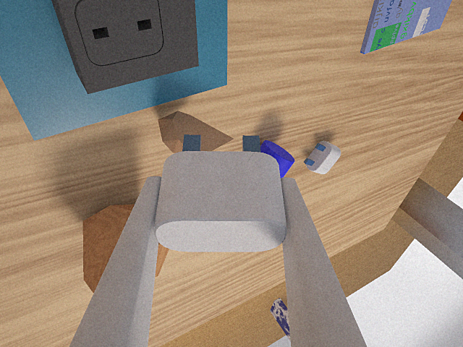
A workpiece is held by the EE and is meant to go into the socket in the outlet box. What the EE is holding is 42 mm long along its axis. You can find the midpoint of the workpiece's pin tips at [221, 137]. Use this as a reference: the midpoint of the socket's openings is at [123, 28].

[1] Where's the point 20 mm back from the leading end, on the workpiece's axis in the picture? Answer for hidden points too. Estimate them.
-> [221, 179]
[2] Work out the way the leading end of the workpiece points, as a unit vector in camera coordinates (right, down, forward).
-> [-0.01, -0.79, 0.62]
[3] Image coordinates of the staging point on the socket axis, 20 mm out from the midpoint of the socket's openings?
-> [136, 43]
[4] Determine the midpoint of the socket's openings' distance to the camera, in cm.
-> 18.5 cm
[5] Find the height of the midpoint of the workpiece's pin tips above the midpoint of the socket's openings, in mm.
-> 83.0 mm
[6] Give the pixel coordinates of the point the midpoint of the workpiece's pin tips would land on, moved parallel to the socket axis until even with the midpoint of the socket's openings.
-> [145, 54]
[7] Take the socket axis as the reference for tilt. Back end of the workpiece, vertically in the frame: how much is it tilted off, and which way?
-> 7°, down
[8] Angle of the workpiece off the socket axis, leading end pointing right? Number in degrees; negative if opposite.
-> 30
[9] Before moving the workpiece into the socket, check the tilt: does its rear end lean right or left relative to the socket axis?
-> Left
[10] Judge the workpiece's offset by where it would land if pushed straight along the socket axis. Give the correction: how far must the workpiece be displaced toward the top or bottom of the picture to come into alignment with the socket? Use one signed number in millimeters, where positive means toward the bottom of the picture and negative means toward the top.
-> -15.0 mm
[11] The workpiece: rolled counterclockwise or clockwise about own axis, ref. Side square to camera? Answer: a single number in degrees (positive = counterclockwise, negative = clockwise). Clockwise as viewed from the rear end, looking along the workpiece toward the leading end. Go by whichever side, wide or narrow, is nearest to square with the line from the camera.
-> 0
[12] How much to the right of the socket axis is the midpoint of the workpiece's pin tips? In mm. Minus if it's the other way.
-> 8.4
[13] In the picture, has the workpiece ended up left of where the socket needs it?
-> No
